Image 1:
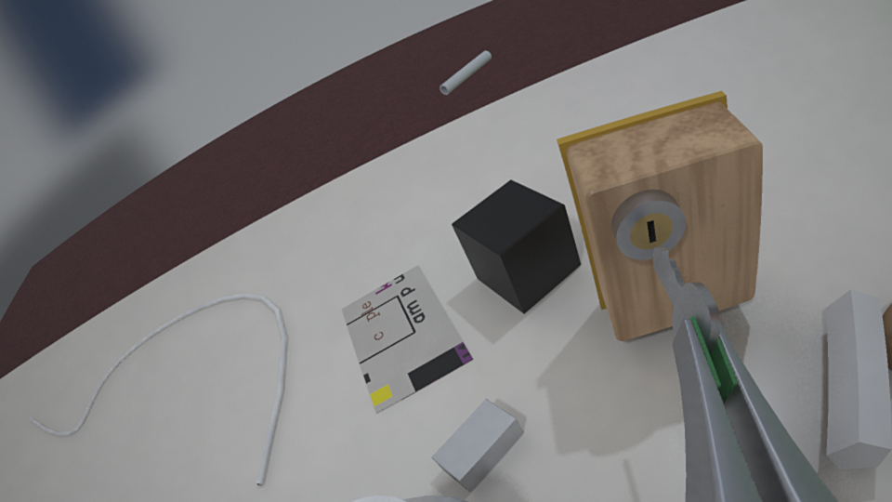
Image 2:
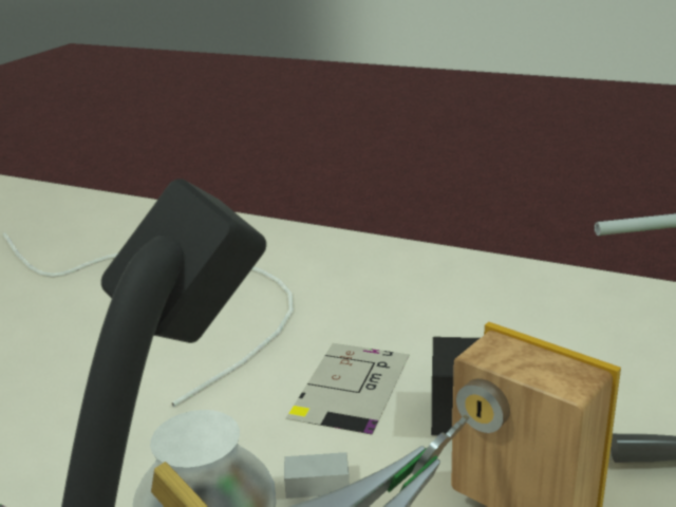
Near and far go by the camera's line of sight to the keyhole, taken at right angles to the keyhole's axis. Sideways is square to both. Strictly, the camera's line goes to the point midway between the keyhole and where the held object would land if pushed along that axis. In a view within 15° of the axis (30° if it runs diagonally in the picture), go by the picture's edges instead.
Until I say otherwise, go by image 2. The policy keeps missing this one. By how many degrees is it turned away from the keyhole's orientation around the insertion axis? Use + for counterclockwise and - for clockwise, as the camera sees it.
-21°
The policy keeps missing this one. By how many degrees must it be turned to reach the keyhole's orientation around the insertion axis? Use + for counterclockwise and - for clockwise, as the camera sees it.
21°
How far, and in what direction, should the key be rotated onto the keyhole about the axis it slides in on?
21 degrees counterclockwise
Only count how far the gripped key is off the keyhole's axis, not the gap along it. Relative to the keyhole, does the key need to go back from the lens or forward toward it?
Forward toward the lens, 0.7 mm.
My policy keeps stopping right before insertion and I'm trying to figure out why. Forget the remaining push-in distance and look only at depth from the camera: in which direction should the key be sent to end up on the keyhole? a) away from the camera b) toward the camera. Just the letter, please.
b
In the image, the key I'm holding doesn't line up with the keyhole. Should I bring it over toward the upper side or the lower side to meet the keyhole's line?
lower
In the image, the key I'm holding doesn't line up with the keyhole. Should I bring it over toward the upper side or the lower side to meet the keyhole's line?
lower
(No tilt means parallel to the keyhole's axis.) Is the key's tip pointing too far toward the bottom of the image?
No
